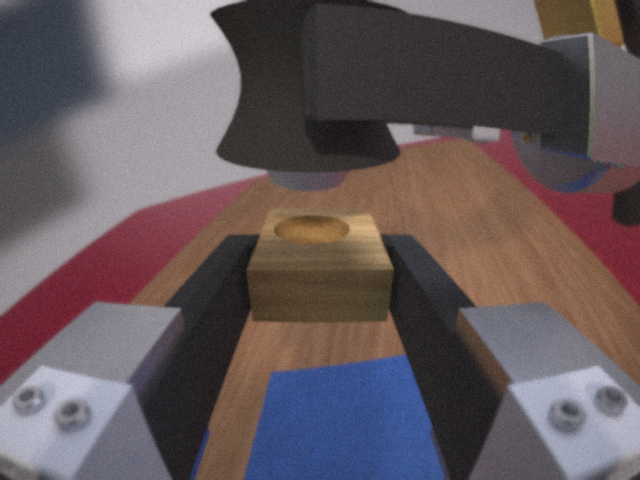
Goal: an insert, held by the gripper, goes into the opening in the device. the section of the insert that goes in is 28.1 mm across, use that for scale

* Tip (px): (308, 177)
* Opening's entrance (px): (311, 228)
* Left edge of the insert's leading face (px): (272, 177)
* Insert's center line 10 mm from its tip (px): (308, 148)
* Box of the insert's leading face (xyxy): [271, 167, 344, 190]
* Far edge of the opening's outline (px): (311, 215)
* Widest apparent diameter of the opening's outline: 76 px
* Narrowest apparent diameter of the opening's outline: 28 px
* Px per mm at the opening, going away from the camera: 1.0
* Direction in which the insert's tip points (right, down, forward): [-0.02, 0.87, 0.49]
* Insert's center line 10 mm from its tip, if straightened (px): (307, 147)
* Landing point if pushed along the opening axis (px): (308, 238)
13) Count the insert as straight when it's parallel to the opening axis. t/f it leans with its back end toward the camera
true
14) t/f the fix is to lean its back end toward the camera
false
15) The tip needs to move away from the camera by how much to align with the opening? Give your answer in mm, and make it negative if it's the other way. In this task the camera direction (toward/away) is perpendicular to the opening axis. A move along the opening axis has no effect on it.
9.6
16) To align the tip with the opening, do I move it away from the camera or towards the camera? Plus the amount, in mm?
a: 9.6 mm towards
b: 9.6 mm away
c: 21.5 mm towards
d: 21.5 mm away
b
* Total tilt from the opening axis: 6 degrees
